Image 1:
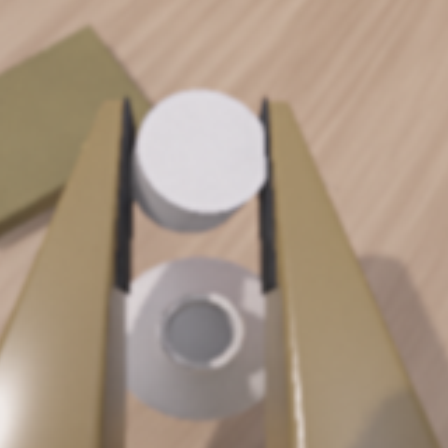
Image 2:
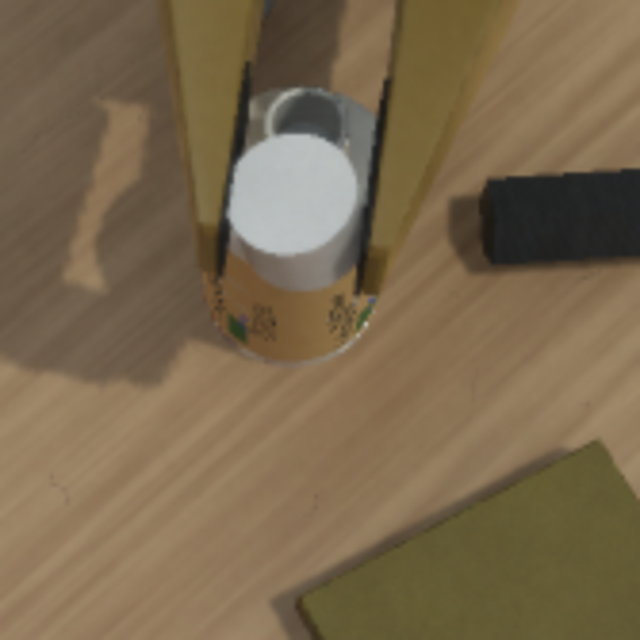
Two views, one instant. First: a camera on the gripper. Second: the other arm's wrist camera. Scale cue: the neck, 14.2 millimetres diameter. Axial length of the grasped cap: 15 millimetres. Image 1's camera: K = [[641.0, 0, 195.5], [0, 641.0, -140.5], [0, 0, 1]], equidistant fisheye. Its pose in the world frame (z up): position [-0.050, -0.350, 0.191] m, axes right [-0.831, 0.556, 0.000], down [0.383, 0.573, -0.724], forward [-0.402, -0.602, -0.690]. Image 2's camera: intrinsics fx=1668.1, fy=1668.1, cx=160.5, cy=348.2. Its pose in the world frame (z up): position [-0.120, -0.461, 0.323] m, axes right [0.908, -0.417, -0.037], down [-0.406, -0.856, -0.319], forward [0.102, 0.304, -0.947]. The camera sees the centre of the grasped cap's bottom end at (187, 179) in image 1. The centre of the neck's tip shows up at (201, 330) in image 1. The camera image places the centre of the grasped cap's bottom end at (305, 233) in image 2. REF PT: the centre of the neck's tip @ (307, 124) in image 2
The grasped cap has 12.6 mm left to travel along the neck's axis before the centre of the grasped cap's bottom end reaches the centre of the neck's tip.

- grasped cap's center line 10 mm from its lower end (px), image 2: (295, 206)
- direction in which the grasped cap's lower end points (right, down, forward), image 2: [0.22, 0.33, 0.92]
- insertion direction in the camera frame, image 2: [0.04, 0.32, 0.95]
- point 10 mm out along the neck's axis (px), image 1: (201, 326)

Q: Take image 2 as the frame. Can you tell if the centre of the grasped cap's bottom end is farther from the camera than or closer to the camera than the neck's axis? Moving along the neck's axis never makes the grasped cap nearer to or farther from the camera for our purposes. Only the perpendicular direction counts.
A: closer

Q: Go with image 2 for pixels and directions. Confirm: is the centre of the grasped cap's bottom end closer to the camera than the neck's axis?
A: yes
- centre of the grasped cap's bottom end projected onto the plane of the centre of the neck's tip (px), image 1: (188, 200)
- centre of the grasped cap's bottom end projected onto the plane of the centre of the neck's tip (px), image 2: (301, 264)
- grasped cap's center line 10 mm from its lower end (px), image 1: (199, 159)
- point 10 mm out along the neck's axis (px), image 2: (310, 96)
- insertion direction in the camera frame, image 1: [0.00, 0.72, 0.69]

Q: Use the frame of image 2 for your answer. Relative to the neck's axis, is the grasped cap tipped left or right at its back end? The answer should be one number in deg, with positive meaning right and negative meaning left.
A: -11

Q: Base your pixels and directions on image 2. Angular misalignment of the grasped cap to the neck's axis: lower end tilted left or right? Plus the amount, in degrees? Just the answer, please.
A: right, 11°
